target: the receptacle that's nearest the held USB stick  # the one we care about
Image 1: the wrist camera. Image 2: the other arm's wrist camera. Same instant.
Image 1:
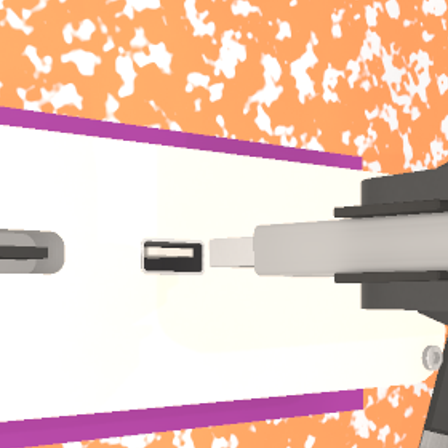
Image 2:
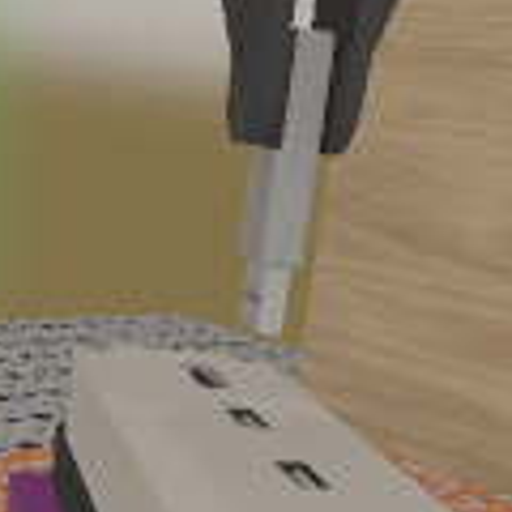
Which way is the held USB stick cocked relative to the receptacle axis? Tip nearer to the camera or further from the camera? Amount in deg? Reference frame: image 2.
0 degrees
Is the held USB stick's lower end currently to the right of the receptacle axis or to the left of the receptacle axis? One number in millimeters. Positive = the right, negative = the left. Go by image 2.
0.0
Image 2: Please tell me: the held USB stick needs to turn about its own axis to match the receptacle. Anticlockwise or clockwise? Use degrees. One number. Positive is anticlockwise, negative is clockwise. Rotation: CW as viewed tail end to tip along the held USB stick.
0
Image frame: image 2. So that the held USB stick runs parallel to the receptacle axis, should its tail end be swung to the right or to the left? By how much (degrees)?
0 degrees
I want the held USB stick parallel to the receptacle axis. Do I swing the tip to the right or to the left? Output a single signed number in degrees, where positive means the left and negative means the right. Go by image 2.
0
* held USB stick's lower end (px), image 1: (236, 254)
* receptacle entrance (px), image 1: (173, 256)
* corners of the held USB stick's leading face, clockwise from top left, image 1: (208, 238), (263, 241), (264, 268), (208, 267)
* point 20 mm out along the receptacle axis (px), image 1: (250, 253)
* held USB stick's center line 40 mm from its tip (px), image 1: (425, 245)
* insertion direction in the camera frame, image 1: [-0.75, 0.00, 0.66]
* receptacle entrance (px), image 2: (246, 417)
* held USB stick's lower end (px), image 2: (259, 328)
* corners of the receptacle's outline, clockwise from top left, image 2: (224, 407), (250, 409), (270, 428), (242, 426)
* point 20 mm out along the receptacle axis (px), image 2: (262, 310)
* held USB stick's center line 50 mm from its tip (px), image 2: (300, 37)
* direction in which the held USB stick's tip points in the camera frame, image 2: [-0.13, 0.96, 0.26]
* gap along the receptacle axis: 16.6 mm
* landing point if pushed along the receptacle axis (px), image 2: (246, 417)
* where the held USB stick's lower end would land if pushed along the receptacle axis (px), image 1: (173, 256)
